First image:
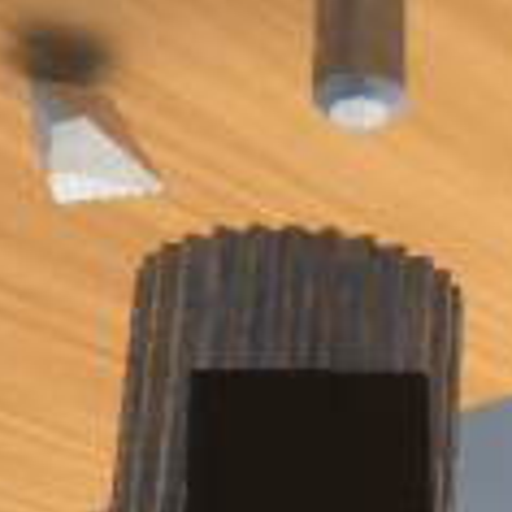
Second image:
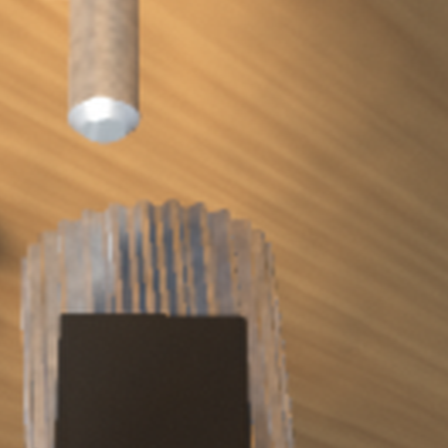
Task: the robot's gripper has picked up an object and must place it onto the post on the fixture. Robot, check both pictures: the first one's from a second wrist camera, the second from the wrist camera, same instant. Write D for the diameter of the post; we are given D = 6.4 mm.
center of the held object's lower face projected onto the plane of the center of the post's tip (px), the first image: x=305, y=111
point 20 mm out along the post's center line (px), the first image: x=353, y=386
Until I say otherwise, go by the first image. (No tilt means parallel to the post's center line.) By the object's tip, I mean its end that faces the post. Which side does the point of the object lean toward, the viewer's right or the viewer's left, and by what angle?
The viewer's right, 3°
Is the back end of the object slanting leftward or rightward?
It slants leftward.
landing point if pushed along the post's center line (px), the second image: x=145, y=131
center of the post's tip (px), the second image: x=104, y=130
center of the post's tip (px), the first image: x=358, y=113
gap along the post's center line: 13.5 mm
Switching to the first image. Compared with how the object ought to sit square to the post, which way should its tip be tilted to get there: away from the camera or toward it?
Away from the camera
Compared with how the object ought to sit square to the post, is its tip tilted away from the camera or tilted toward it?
Toward it
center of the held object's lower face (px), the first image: x=299, y=291
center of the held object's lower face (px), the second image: x=147, y=266
